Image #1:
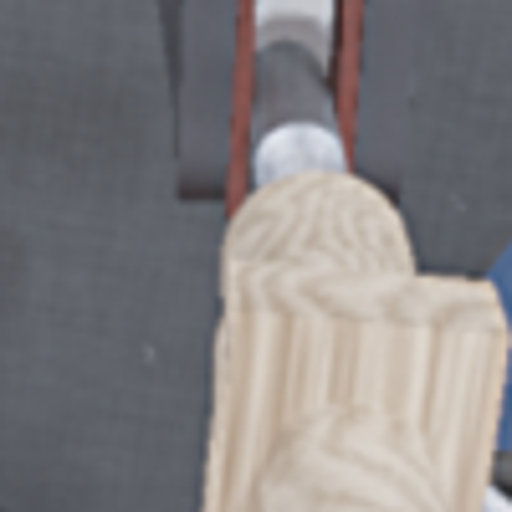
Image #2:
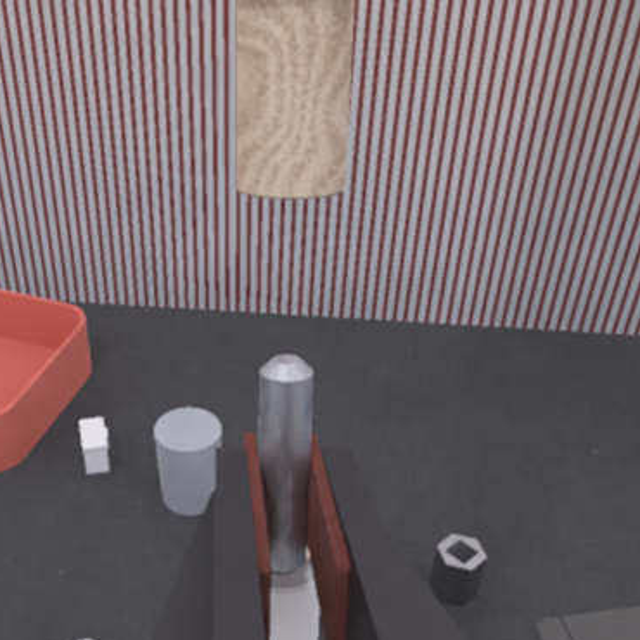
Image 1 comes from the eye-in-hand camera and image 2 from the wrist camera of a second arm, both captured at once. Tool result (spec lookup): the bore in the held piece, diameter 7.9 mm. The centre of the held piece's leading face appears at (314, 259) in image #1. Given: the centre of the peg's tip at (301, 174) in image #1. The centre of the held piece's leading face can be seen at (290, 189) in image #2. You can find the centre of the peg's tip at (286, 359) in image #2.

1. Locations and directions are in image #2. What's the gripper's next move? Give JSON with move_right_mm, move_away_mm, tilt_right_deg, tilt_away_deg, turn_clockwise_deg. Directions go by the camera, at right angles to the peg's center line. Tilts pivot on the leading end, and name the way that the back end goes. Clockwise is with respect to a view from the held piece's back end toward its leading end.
{"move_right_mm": 0.0, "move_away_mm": 0.0, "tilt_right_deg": 0, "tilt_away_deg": 0, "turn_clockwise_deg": 0}
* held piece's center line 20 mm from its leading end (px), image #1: (329, 350)
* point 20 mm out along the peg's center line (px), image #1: (312, 247)
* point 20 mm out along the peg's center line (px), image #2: (290, 213)
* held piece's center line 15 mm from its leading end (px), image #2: (293, 63)
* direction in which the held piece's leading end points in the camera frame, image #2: [0.02, 0.91, 0.40]
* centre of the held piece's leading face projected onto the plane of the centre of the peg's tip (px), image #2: (286, 359)
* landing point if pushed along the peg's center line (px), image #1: (301, 174)
